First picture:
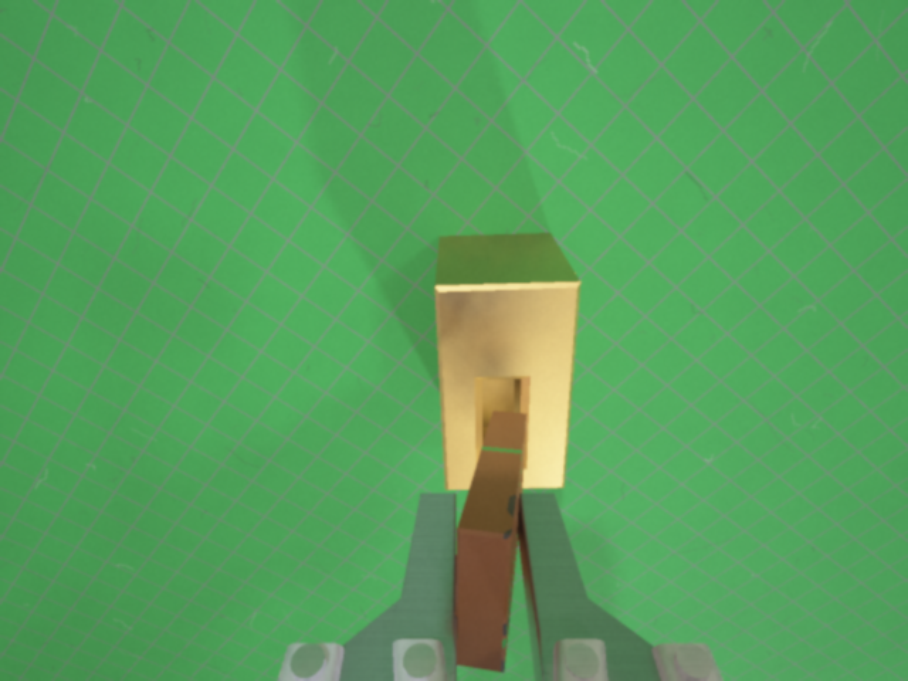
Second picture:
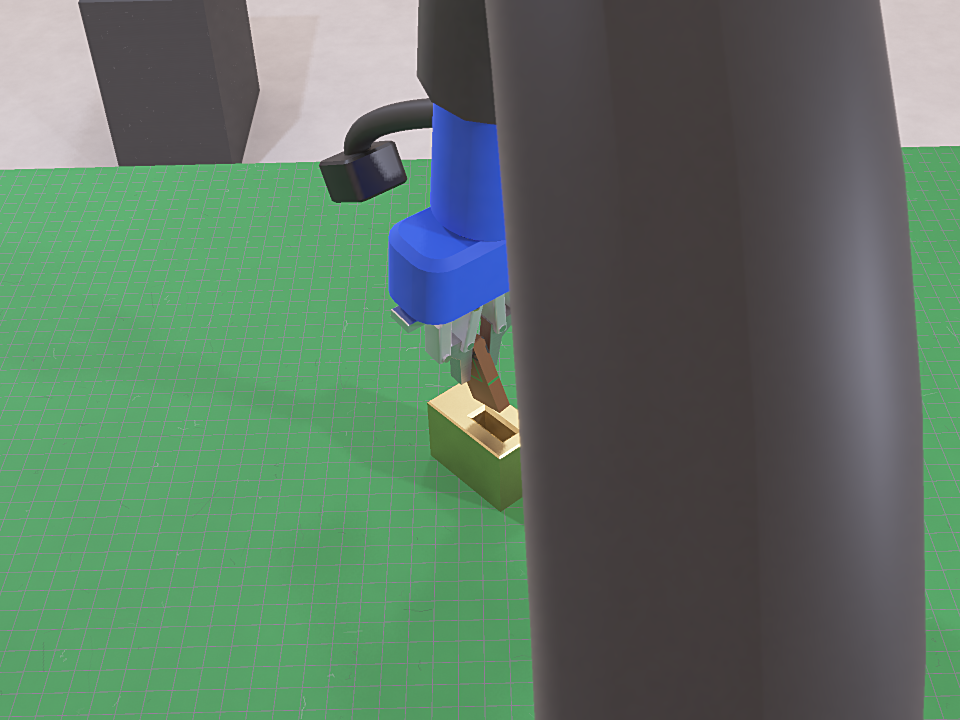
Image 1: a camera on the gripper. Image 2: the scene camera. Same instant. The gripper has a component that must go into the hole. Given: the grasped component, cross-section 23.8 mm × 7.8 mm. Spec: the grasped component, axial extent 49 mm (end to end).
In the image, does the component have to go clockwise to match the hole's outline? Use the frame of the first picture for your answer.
No.
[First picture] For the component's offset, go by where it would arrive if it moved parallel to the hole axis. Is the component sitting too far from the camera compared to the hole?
No
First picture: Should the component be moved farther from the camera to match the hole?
Yes
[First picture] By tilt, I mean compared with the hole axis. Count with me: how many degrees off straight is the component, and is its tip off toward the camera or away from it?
15 degrees, away from the camera.
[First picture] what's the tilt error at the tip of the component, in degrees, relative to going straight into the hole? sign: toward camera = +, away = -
-15°
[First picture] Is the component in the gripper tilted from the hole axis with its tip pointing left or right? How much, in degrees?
right, 8°
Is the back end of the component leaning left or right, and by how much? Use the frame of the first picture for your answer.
Left, 8°
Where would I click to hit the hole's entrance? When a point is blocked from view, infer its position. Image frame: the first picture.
(501, 425)
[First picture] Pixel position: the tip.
(507, 458)
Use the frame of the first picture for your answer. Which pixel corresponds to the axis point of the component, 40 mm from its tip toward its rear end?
(488, 565)
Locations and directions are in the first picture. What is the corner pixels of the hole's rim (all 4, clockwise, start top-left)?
(482, 383), (522, 382), (519, 464), (483, 465)
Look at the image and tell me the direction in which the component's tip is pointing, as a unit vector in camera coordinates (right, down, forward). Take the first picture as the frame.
[0.18, -0.22, 0.96]
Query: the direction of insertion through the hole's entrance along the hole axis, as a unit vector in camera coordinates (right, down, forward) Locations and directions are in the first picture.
[0.00, -0.45, 0.89]
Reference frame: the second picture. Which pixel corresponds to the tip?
(491, 402)
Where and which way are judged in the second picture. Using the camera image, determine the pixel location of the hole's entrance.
(493, 423)
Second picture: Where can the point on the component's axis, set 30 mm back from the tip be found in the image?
(475, 360)
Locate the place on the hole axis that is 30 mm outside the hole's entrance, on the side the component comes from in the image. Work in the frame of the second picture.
(492, 383)
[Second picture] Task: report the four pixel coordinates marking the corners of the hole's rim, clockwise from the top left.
(471, 415), (484, 407), (516, 430), (502, 439)
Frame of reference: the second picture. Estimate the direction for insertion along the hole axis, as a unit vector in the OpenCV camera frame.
[0.02, 0.75, 0.66]
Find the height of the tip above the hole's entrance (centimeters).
1.51 cm
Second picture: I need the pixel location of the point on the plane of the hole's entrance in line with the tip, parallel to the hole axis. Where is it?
(492, 421)
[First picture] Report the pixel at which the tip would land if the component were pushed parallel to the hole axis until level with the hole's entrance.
(502, 421)
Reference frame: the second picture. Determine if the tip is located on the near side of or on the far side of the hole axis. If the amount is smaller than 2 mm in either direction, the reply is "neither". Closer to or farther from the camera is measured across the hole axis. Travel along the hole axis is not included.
neither
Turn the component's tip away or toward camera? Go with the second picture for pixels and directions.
away
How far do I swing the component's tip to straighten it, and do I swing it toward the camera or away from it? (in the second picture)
4°, away from the camera
